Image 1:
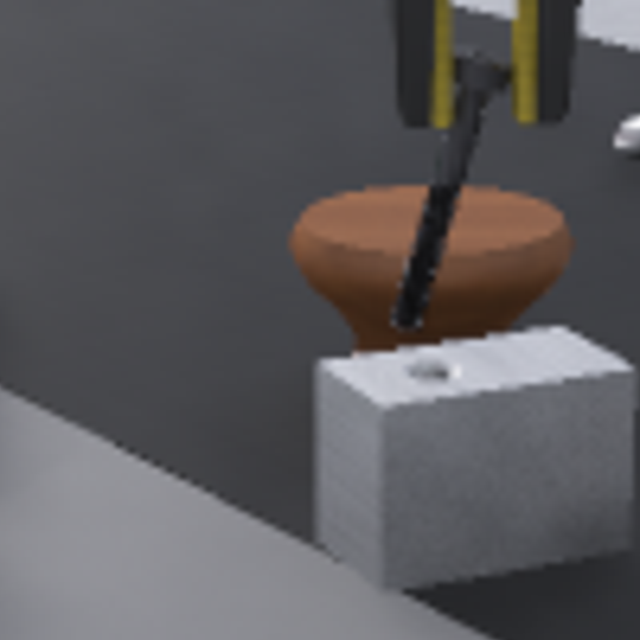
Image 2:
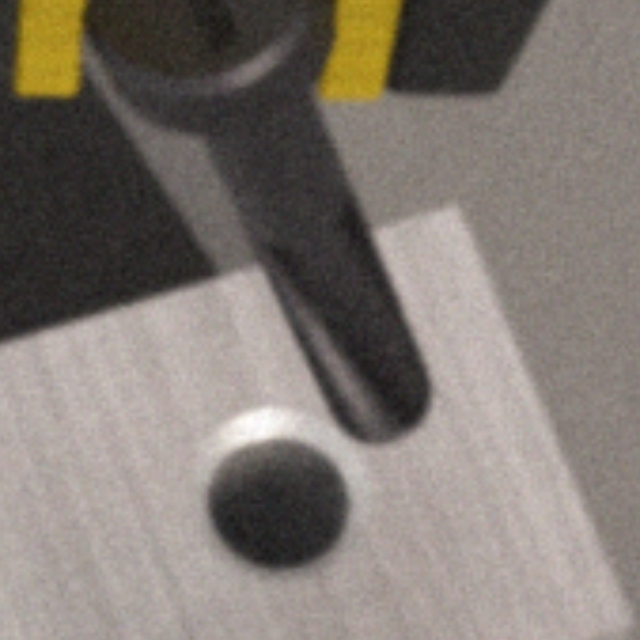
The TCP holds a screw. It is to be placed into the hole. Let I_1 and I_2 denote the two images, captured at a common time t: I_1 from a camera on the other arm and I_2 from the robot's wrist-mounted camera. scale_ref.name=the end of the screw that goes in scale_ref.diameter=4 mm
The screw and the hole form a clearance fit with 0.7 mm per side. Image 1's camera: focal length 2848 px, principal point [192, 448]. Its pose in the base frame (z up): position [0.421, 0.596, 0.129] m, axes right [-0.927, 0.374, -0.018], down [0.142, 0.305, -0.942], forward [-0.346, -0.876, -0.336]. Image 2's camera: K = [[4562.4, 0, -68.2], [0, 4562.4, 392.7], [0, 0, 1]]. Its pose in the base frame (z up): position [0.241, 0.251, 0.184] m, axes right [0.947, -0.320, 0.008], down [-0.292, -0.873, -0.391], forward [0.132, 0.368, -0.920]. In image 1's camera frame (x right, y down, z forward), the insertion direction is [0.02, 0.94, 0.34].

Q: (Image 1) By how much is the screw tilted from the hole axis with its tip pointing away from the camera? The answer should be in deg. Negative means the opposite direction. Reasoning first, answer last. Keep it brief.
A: If it were straight, the screw would be seen about 73° from end-on
It's seen about 75° from end-on
Its back end leans 75 - 73 = 2° away from the camera, so its tip points toward the camera
=> -2
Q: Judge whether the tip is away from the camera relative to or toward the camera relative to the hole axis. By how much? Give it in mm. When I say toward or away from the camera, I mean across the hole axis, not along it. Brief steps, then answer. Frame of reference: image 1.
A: Image 1: tip at [405, 325], hole at [431, 371]
Image 2: tip at [381, 398], hole at [279, 495]
Let g be the gap along the axis, d the offset away from image 1's camera, and s the offset to the right in image 1
s ≈ -3.1 mm
In image 1 it looks 5.4 mm out along the axis: 0.95 g + 0.31 d = 5.4
In image 2 it looks 4.3 mm out along the axis: 0.38 g - 0.92 d - 0.08 s = 4.3
Solving: g = 6.3 mm, d = -1.8 mm
=> toward, 1.8 mm
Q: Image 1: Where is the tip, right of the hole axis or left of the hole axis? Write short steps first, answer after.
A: Tip at [405, 325], hole at [431, 371]
Gap along the axis ≈ 6.3 mm
Pushed straight in, it lands at [404, 375]
Its miss has a component of 26.2 px left
Scale that way ≈ 8.45 px/mm
Offset = 26.2 / 8.45 = 3.1 mm
=> left
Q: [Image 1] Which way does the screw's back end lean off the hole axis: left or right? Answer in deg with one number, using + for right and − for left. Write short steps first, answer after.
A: Tip at [405, 325]
30 mm back along its center line: [476, 81]
If it were straight, that would be at [407, 74]
The difference has a component of 69.5 px right
At about 8.78 px/mm, that's 69.5 / 8.78 = 7.9 mm
Its back end leans asin(7.9 / 30) = 15° that way, so its tip points left
=> 15
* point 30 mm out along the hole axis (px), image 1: [433, 124]
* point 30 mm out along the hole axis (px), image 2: [353, 147]
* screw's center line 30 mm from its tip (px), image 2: [217, 24]
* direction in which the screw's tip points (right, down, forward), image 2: [0.26, 0.39, 0.89]
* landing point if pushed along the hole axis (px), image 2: [365, 462]
